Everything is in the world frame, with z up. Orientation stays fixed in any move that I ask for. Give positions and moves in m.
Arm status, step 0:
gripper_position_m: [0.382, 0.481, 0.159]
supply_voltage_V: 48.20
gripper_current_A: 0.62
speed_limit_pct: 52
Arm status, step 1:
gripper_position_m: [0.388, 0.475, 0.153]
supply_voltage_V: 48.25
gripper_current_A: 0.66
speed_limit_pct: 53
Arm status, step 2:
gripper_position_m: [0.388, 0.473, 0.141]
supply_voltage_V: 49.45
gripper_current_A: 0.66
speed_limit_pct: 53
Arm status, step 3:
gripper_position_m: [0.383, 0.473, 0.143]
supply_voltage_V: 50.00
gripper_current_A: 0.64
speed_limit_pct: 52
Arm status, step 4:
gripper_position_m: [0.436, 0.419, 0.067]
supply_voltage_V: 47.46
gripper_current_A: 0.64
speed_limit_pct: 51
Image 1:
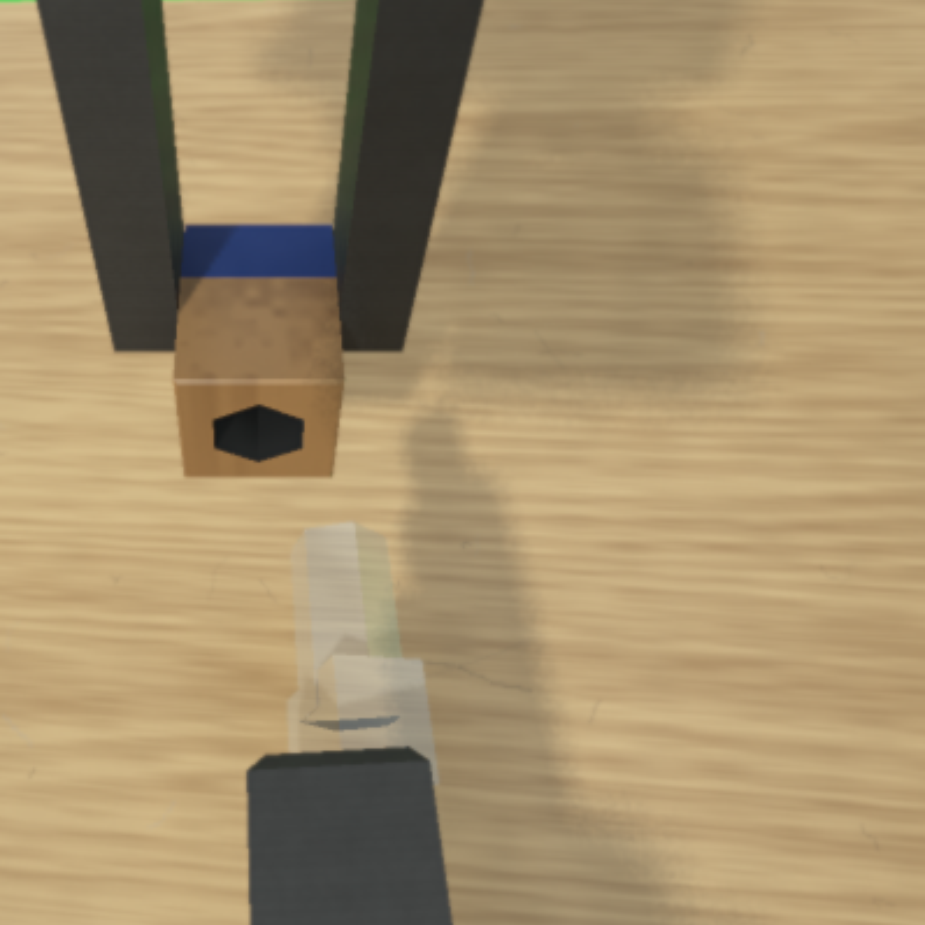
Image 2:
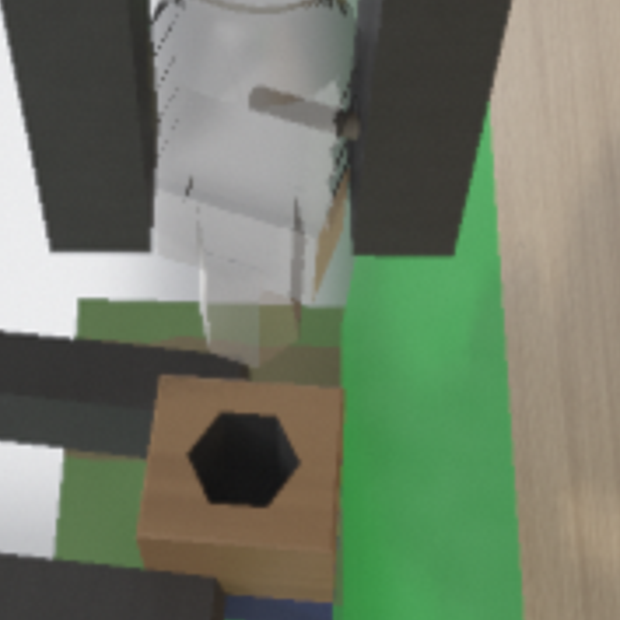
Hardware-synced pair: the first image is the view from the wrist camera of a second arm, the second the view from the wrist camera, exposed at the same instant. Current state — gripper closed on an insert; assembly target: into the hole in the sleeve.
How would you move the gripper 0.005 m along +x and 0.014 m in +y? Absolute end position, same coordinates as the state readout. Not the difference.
[0.441, 0.433, 0.067]
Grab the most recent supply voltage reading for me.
47.46 V
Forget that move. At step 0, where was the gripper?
[0.382, 0.481, 0.159]
